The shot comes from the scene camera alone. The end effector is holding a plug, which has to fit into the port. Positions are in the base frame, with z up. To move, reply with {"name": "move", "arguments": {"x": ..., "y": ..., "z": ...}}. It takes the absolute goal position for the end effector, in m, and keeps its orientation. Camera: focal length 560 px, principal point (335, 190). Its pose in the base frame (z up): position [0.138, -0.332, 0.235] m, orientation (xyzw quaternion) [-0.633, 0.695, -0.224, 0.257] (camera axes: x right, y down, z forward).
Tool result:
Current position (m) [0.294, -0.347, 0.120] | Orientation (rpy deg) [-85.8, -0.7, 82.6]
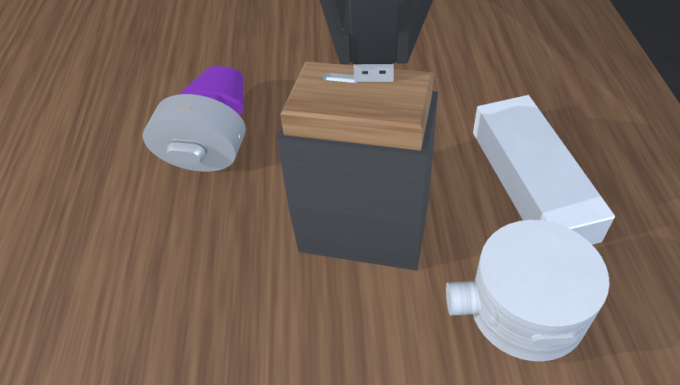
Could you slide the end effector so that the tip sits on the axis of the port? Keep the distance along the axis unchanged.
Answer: {"name": "move", "arguments": {"x": 0.297, "y": -0.335, "z": 0.120}}
